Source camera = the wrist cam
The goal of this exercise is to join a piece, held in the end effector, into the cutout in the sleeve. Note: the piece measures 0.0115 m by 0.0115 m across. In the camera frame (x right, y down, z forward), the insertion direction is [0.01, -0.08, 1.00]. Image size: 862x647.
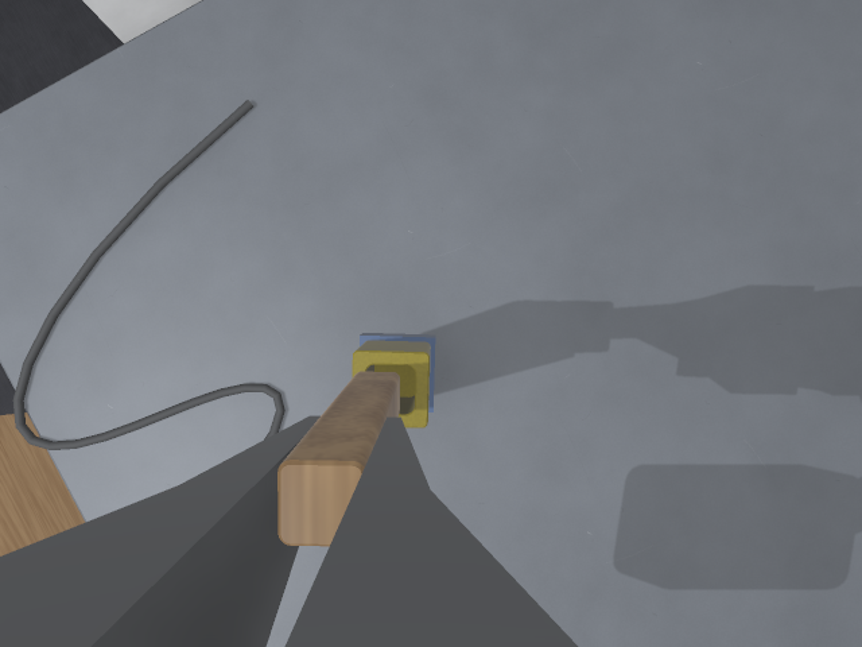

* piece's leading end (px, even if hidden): [377, 393]

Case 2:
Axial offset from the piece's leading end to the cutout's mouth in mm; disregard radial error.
Unclear from nearly end-on: about 0 to 12 mm. A look from the side would help.
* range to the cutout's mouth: 15.7 cm
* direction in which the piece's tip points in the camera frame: [0.01, -0.08, 1.00]
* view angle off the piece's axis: 13 degrees
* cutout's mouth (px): [390, 389]

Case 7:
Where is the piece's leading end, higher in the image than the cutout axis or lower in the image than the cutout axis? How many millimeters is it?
0 mm
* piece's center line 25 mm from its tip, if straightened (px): [365, 417]
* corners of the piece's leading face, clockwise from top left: [356, 373], [398, 373], [397, 414], [356, 414]
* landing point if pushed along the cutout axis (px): [379, 389]
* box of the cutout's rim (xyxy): [364, 364, 415, 414]
